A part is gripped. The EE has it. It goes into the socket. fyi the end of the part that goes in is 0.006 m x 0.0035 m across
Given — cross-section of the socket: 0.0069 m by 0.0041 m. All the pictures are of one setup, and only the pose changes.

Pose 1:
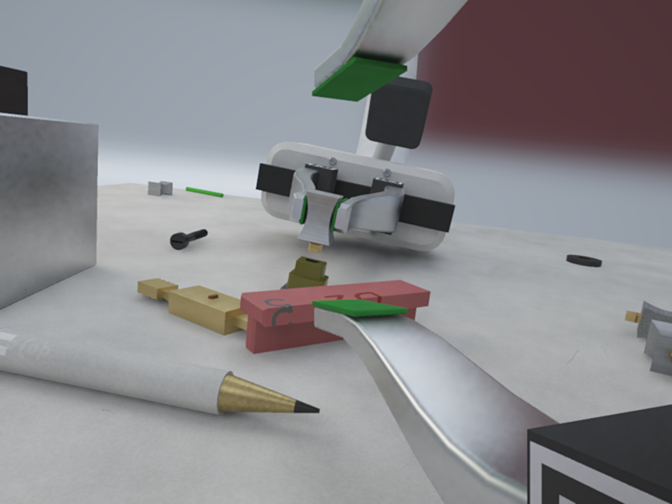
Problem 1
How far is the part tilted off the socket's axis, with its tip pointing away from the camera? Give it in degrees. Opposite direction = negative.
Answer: 0.0

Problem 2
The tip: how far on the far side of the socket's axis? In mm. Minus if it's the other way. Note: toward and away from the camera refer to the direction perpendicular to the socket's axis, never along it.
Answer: 0.0

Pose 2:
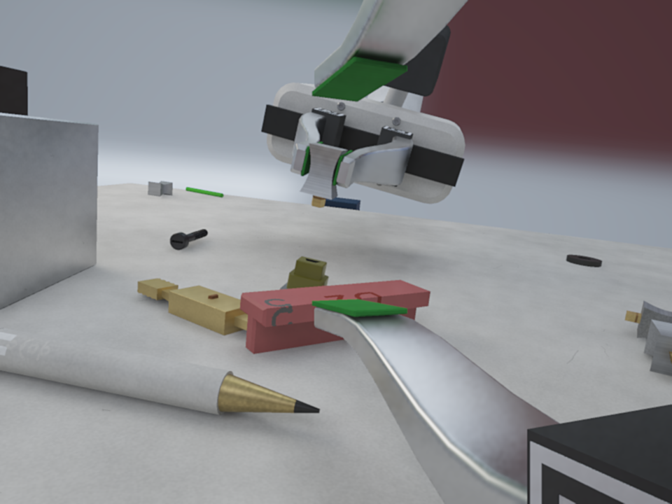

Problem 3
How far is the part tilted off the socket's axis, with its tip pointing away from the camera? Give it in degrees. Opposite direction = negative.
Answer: 2.7

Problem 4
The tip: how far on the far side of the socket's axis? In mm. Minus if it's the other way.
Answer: 0.7

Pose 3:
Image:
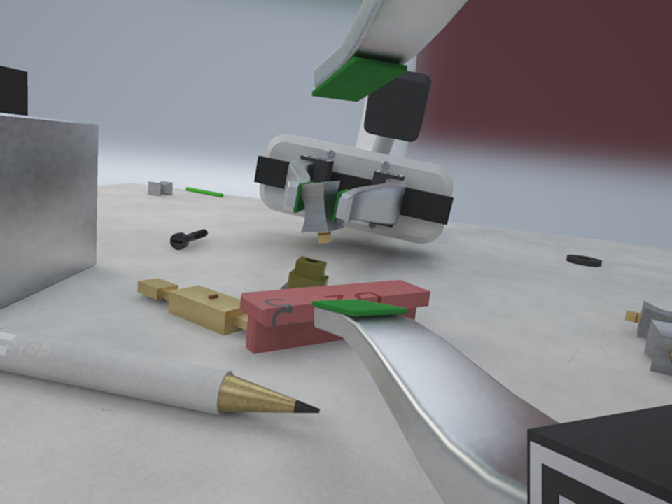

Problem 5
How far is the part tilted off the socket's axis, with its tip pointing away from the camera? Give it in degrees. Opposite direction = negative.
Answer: -3.6

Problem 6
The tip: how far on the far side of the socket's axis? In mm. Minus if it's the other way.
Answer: -0.6

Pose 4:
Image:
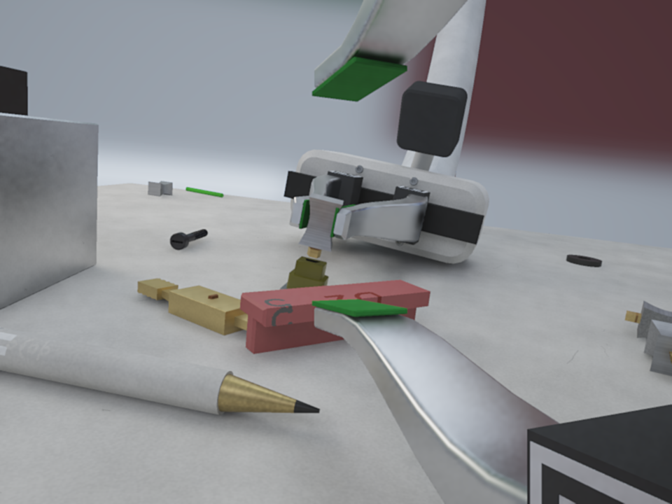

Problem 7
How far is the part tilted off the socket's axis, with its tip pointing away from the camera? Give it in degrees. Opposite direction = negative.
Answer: 1.4

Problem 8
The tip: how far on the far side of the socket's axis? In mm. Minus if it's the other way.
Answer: -3.0

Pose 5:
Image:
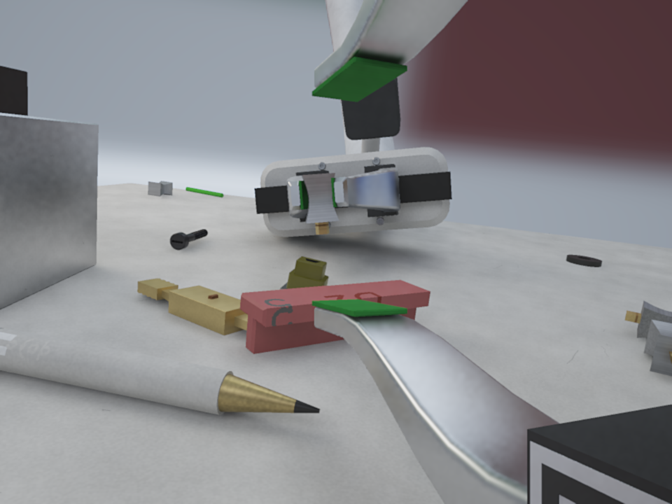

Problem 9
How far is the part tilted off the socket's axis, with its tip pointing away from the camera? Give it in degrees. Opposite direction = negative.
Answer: -6.5

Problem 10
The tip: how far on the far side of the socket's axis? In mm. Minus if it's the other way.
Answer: 2.6

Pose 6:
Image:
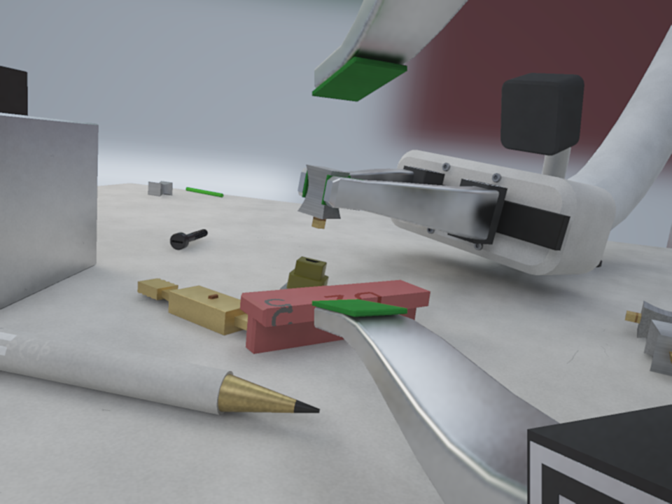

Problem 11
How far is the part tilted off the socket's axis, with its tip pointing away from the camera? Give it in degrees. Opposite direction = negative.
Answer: 0.0

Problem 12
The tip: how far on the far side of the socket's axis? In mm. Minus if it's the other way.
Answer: 1.0

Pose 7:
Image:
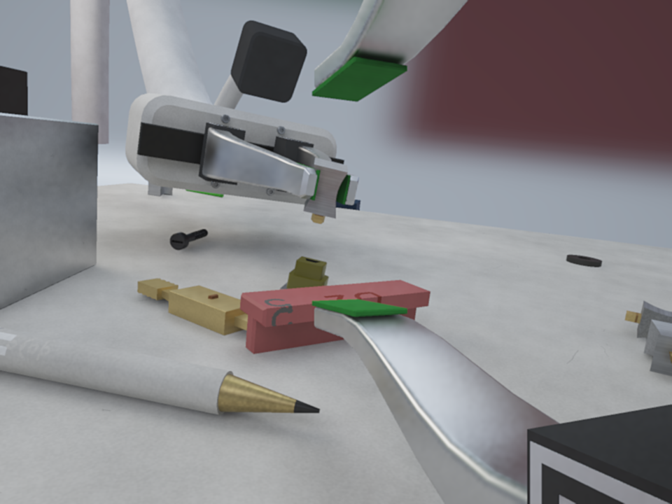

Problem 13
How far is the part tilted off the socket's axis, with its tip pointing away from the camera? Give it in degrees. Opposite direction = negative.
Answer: 9.3

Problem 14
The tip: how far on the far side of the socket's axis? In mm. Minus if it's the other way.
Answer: 1.2

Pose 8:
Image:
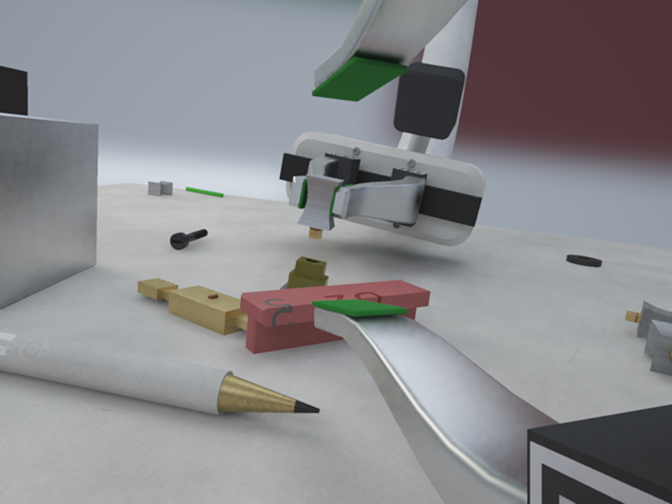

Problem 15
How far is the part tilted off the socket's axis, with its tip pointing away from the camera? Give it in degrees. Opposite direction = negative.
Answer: 1.1

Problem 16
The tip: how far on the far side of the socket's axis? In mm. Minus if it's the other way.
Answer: -4.8
